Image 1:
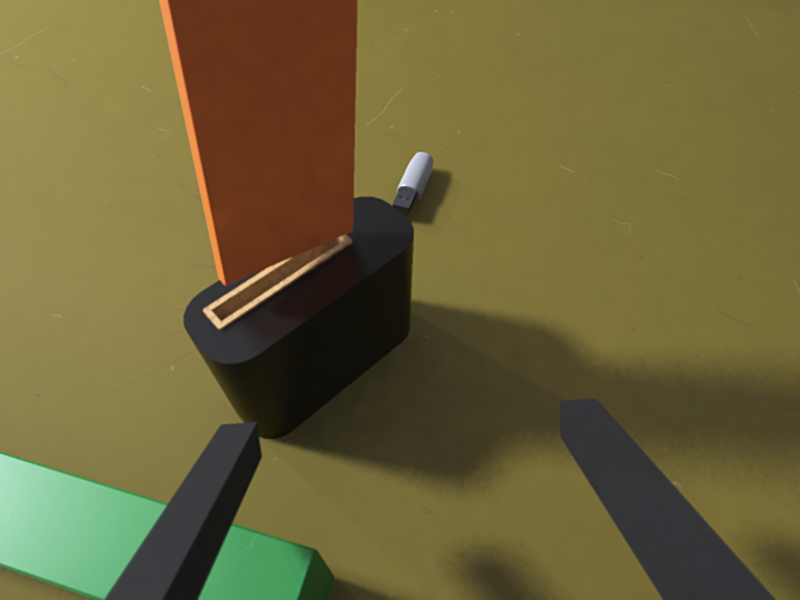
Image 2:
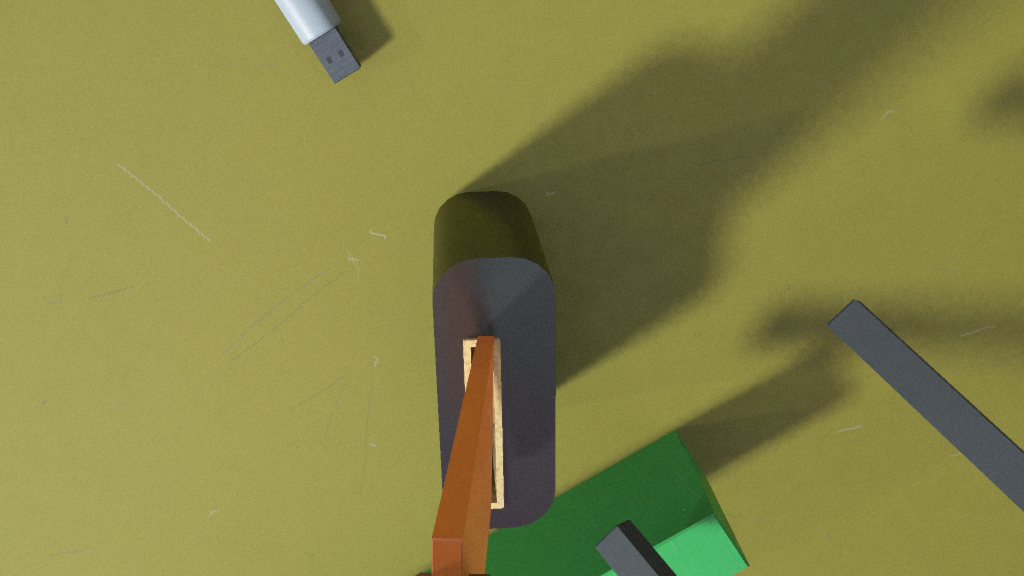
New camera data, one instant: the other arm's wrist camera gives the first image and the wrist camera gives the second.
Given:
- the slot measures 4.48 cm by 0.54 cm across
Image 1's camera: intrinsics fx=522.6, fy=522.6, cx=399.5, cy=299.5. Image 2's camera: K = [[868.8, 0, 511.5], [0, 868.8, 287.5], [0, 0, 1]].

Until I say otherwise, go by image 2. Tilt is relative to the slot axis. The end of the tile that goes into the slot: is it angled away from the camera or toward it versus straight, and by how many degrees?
Away from the camera, 11°

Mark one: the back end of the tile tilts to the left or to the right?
left

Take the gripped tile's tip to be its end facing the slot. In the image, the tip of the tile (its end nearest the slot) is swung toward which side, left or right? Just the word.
right

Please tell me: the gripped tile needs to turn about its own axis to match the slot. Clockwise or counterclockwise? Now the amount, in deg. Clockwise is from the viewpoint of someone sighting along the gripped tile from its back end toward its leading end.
Counterclockwise, 2°

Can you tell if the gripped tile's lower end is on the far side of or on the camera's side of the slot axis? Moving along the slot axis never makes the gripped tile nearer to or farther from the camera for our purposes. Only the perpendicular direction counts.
Camera's side

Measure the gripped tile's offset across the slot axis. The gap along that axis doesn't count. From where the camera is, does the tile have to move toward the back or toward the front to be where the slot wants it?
back
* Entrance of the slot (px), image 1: x=281, y=273
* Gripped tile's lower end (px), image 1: x=290, y=253
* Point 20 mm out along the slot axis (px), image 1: x=267, y=226
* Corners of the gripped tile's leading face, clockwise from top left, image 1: x=218, y=279, x=345, y=225, x=353, y=231, x=225, y=286
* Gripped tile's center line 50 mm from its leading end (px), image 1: x=276, y=82
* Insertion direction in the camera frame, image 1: [-0.01, 0.58, 0.82]
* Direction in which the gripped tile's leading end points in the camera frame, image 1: [-0.08, 0.72, 0.69]
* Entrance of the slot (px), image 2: x=484, y=428
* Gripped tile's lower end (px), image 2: x=484, y=423
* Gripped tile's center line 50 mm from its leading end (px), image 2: x=470, y=519
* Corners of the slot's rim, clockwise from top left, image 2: x=470, y=347, x=493, y=346, x=497, y=502, x=476, y=504
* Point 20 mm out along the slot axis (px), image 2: x=488, y=474
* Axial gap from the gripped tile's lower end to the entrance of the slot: 5.3 mm
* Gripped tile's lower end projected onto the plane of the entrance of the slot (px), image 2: x=483, y=412
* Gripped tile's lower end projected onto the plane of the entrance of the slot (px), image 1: x=293, y=265

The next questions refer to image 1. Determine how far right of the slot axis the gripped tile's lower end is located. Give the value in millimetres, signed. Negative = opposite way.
4.1

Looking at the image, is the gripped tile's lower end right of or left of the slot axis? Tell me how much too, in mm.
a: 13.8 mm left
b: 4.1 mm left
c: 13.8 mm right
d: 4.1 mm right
d

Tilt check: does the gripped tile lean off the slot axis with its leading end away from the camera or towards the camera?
Towards

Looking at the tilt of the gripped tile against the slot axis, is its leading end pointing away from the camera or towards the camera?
Towards
